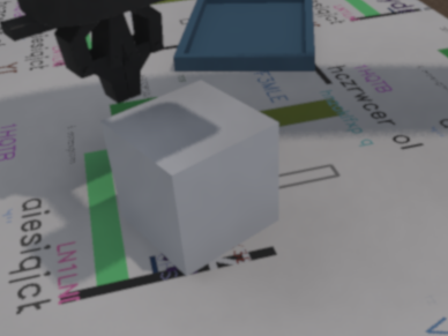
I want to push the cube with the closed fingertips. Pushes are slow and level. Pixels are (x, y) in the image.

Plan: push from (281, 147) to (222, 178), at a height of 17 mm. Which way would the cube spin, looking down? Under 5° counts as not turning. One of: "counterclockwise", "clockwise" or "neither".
neither
